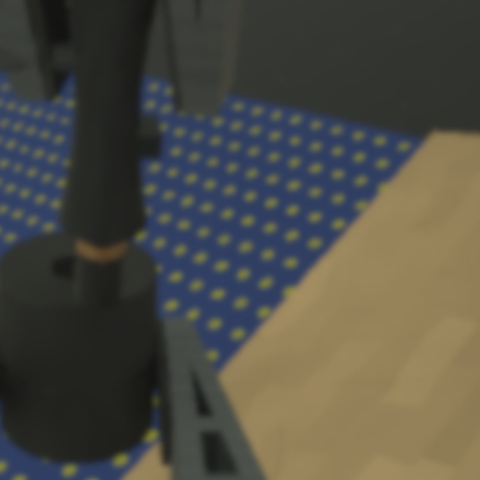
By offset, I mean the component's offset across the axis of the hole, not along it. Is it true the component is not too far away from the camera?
Yes
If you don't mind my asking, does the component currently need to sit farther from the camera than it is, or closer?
farther
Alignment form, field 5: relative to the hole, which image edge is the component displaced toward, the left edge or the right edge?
Right edge
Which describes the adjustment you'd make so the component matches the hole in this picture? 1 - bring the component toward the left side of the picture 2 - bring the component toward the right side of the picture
1
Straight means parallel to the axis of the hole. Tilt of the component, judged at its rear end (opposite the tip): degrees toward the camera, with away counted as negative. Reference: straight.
6°
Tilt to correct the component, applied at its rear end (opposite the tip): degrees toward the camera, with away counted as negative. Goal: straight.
-6°
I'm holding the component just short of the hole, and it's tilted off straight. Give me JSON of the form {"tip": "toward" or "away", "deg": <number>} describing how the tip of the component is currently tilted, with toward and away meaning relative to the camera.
{"tip": "away", "deg": 6}
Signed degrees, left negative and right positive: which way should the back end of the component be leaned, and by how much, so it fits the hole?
-2°
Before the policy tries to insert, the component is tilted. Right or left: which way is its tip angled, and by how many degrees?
Left, 2 degrees
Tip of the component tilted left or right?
Left
